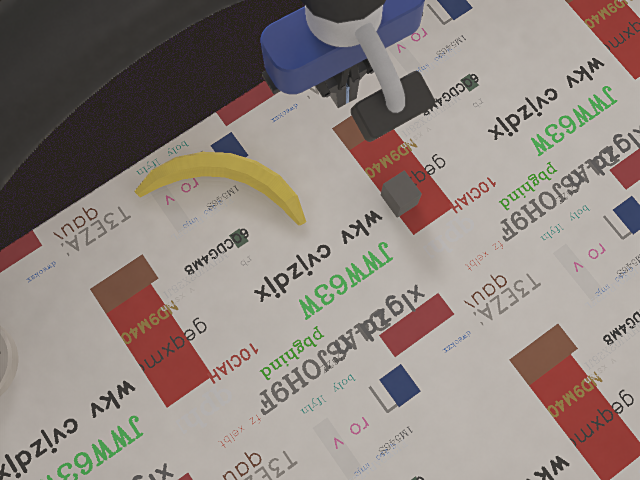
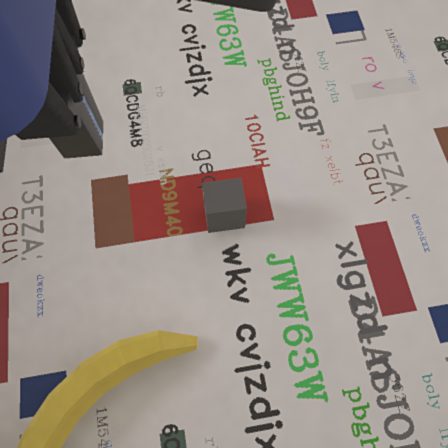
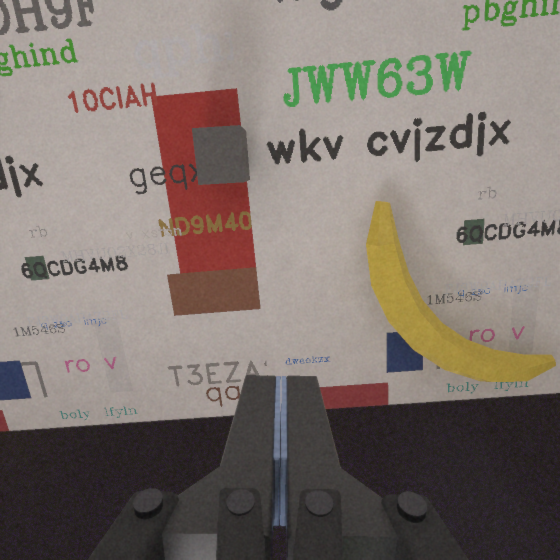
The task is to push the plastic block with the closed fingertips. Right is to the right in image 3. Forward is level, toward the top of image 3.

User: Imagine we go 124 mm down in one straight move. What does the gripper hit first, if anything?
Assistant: Nothing
